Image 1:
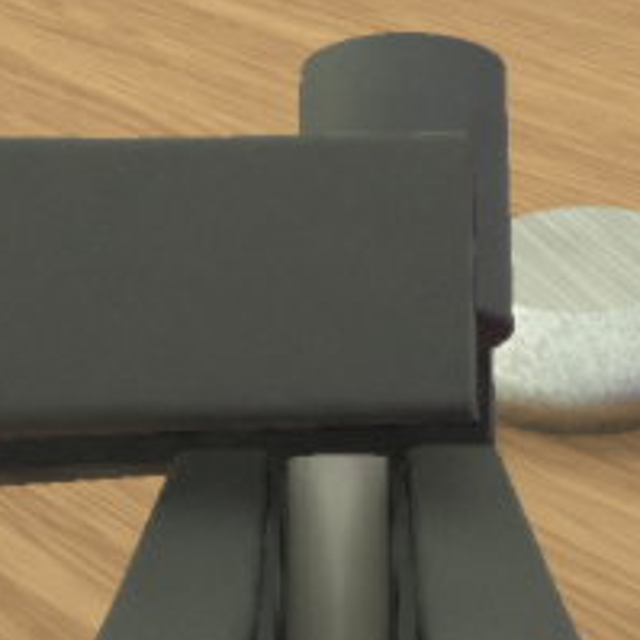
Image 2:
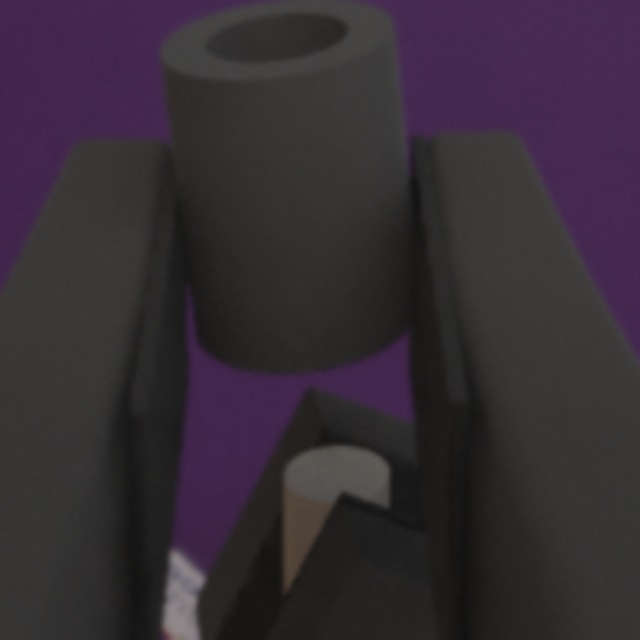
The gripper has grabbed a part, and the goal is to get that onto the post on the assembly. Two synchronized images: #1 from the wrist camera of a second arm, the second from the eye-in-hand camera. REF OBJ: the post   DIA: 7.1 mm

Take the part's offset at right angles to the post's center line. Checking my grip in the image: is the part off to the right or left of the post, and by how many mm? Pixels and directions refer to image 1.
Right, 5 mm
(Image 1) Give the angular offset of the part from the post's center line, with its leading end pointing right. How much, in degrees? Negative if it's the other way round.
0
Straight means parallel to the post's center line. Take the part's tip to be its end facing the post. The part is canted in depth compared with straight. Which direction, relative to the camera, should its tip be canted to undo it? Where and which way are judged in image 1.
Away from the camera
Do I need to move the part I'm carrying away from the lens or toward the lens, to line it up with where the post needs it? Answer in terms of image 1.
I need to move it toward the lens.
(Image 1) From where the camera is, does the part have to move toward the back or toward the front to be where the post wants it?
front
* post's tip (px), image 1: (337, 460)
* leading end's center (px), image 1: (406, 336)
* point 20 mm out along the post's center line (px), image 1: (337, 180)
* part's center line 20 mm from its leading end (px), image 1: (403, 78)
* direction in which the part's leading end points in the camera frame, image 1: [0.03, 0.92, -0.40]
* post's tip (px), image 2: (337, 473)
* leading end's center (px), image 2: (309, 319)
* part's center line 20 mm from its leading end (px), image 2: (278, 42)
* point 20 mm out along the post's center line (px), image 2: (337, 192)
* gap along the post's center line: 9 mm
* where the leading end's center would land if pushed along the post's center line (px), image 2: (309, 438)
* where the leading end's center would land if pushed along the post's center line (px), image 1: (407, 461)
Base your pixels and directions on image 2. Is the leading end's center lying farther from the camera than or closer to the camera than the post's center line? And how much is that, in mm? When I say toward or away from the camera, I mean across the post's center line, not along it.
farther, 5 mm
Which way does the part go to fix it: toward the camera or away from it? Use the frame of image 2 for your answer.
Toward the camera, 5 mm.
